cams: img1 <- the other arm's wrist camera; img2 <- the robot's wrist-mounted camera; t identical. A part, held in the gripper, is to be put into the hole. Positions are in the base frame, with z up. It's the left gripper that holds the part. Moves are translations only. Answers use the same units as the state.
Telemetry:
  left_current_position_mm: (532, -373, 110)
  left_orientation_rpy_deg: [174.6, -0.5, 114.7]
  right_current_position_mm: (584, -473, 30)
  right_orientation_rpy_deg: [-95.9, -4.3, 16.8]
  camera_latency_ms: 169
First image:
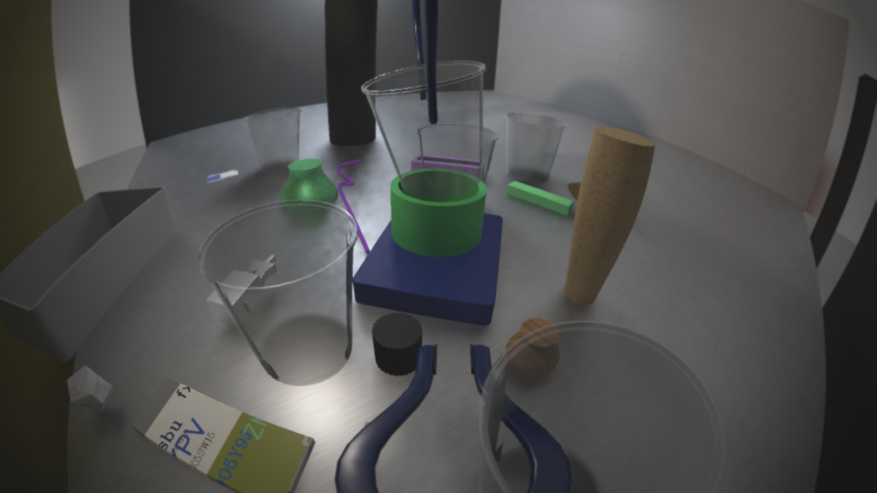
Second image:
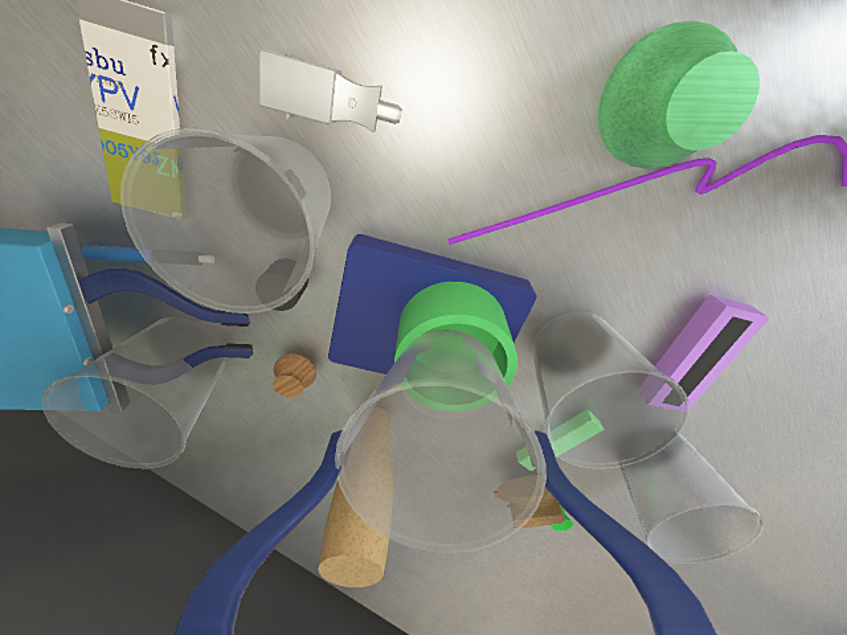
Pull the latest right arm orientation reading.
[-95.9, -4.3, 16.8]
